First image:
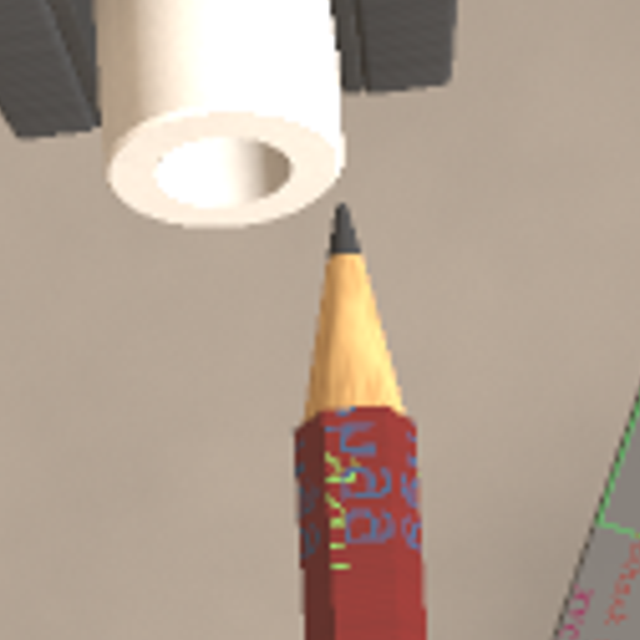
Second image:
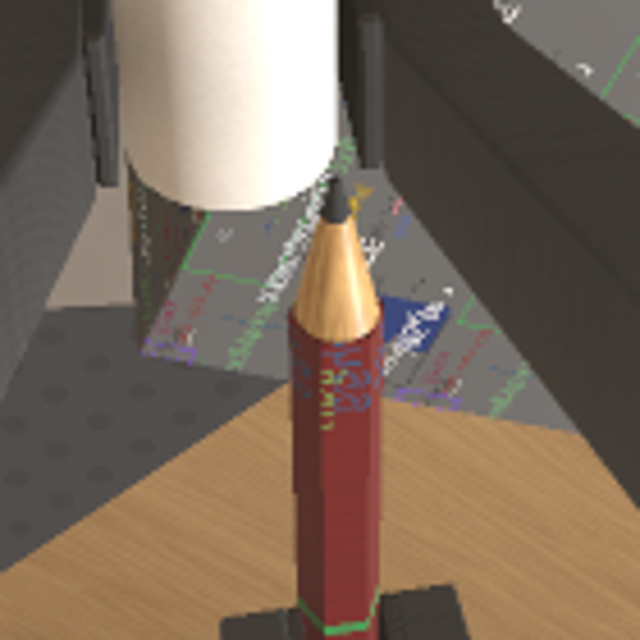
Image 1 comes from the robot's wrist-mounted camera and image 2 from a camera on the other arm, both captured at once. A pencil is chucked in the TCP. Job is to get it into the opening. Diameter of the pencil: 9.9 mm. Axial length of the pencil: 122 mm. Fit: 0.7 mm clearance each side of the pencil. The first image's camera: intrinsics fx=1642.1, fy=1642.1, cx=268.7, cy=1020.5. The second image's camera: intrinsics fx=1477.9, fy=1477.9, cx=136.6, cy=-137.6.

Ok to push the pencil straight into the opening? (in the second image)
No. Shift the pencil 9.8 mm left and 0.8 mm farther from the camera. Then push it straight in.
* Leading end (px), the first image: [341, 207]
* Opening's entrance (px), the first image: [224, 173]
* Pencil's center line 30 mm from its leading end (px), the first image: [362, 578]
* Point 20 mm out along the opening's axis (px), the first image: [237, 416]
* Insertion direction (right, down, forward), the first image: [-0.06, -1.00, -0.02]
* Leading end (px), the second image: [335, 179]
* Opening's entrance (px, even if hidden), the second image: [230, 138]
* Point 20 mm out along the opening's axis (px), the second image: [238, 286]
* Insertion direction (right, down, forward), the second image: [-0.08, -0.85, -0.52]
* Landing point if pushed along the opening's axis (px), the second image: [335, 142]
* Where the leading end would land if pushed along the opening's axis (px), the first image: [338, 149]

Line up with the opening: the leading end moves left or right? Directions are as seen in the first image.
Left

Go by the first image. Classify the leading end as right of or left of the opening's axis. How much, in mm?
Right, 9.5 mm
